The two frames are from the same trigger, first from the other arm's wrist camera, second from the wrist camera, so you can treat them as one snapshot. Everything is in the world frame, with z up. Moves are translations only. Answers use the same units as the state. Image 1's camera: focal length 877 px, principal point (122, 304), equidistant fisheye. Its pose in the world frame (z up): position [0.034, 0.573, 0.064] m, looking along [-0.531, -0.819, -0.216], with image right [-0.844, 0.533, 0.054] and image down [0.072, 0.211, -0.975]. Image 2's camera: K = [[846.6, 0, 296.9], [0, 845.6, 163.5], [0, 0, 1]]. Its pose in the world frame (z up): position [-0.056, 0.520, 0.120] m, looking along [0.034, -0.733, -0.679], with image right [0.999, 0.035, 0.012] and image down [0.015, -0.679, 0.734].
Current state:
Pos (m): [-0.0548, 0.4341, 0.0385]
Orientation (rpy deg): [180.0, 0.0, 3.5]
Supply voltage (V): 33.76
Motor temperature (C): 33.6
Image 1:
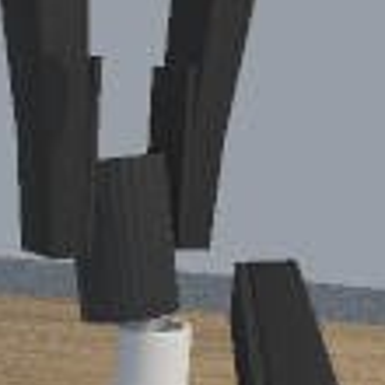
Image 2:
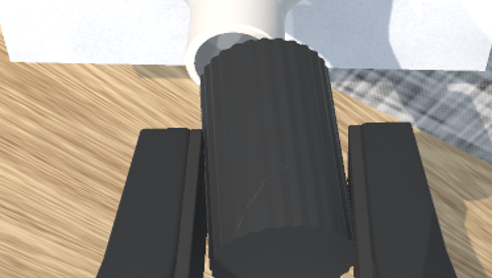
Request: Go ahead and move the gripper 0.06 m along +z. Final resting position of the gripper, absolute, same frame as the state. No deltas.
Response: [-0.0548, 0.4341, 0.0985]
